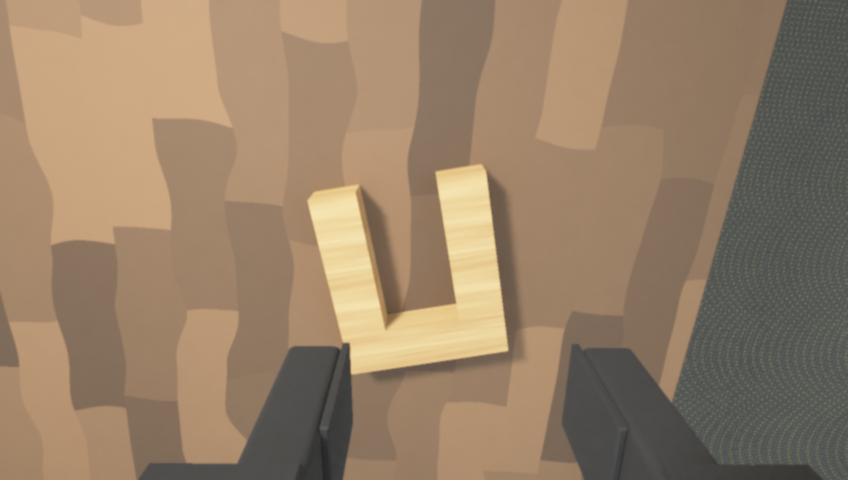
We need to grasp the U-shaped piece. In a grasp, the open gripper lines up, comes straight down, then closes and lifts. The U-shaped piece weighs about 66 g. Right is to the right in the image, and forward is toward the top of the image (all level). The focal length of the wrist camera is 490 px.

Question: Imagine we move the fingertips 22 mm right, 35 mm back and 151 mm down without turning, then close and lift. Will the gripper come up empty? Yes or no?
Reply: No

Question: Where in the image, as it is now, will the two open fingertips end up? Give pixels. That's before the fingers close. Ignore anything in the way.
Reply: (432, 267) and (520, 268)

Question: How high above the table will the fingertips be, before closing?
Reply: 12 mm

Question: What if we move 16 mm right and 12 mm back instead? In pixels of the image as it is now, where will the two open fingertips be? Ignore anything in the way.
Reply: (426, 426) and (632, 427)

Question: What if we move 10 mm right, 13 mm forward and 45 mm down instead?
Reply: (401, 256) and (558, 257)

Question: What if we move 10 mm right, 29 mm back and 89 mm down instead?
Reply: (408, 312) and (522, 313)
